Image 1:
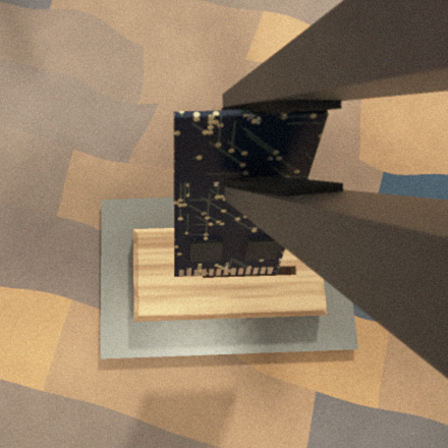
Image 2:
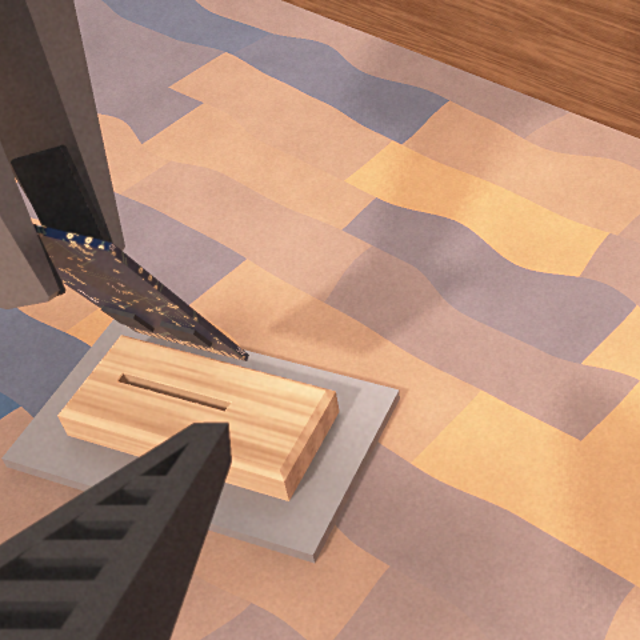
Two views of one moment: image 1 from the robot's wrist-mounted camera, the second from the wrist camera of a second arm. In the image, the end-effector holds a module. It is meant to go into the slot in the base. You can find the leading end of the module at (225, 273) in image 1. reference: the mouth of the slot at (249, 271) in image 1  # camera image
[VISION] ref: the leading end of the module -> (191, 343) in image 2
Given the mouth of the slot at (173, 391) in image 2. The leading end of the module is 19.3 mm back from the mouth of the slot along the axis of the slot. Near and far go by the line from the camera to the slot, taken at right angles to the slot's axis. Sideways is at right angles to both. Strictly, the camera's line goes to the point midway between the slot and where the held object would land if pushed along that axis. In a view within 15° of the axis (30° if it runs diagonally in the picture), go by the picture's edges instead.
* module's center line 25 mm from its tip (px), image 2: (139, 304)

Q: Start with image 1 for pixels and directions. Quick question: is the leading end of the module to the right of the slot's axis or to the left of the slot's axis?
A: left

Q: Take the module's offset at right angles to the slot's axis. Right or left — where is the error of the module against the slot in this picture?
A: Left
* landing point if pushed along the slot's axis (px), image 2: (210, 400)
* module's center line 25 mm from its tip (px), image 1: (233, 222)

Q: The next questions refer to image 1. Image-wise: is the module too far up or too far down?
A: Too far down
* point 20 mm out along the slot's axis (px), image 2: (152, 332)

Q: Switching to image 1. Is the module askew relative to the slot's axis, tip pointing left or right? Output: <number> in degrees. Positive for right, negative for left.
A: 1.0
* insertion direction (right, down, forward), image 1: [-0.02, 0.27, 0.96]

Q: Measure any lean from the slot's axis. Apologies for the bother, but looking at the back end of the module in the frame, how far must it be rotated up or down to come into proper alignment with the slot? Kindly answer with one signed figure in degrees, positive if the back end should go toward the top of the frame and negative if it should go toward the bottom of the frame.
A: -26.8°
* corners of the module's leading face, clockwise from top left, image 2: (138, 325), (249, 355), (247, 361), (135, 332)
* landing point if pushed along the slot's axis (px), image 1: (218, 274)
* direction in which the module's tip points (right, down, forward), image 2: [0.19, 0.26, 0.95]
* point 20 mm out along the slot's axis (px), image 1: (261, 270)
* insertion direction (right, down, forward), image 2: [0.04, 0.65, 0.76]
